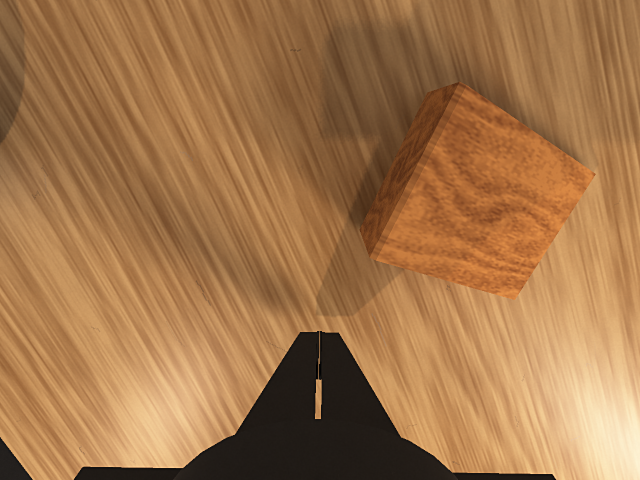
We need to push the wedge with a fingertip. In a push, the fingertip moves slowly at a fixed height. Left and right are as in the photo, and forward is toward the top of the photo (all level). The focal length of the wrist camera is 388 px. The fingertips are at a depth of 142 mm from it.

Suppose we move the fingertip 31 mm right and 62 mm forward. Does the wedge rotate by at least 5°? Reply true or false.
true
